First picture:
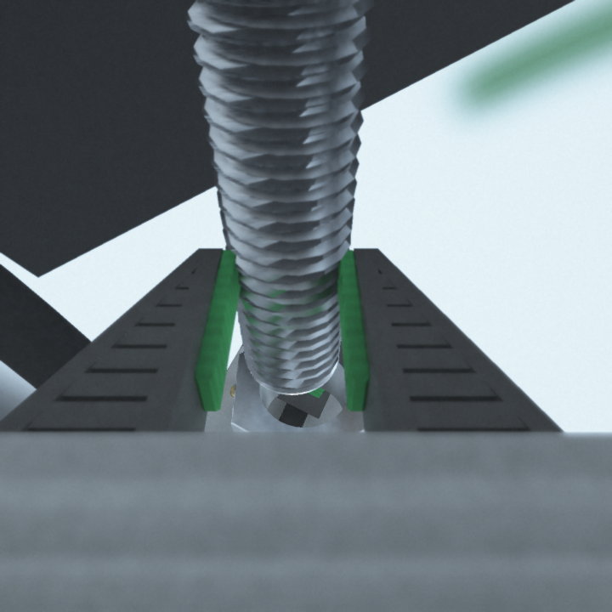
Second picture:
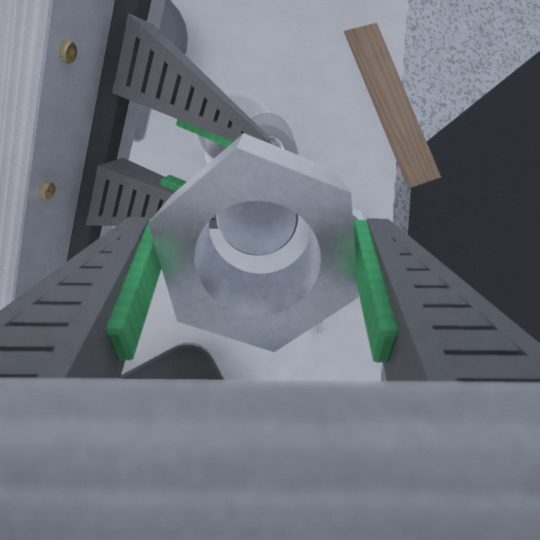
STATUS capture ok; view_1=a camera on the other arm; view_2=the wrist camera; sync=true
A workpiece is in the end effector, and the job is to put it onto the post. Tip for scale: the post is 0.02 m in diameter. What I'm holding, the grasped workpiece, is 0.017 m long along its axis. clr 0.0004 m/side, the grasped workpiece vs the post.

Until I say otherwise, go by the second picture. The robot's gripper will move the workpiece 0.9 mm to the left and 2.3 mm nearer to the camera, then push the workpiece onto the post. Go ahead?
Not yet. That move goes the wrong way. Move the workpiece 0.9 mm to the left and 2.3 mm further from the camera. Then push it straight on.
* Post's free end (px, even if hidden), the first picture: [292, 356]
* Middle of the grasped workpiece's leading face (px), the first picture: [304, 385]
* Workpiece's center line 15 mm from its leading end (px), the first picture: [304, 416]
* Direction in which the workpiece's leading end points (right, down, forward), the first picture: [0.00, -0.66, -0.76]
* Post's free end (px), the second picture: [257, 218]
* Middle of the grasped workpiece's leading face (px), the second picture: [260, 227]
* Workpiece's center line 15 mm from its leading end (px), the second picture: [258, 257]
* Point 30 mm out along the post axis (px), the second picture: [250, 276]
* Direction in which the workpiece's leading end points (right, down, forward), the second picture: [0.00, -0.43, 0.90]
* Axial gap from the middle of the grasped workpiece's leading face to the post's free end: 12.2 mm
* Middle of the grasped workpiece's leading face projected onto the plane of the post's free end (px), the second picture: [261, 209]
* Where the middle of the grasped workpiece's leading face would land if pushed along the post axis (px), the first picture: [304, 355]
